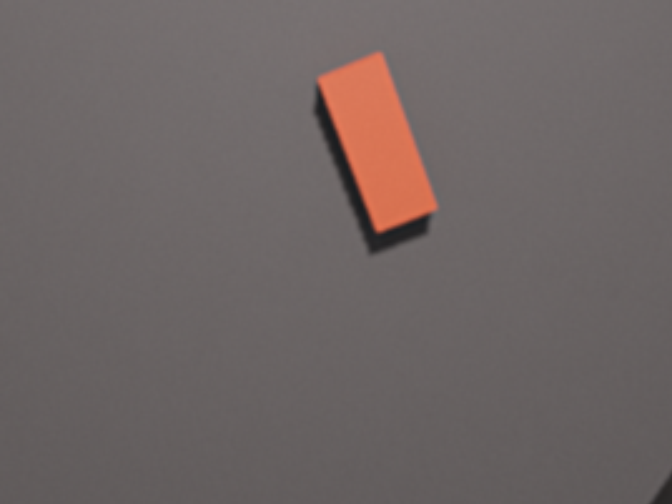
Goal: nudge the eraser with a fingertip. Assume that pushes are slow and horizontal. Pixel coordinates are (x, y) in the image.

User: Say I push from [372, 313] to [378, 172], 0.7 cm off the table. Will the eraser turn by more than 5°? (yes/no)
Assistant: no

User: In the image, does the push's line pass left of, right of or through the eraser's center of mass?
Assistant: Through it

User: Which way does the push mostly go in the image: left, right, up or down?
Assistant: up
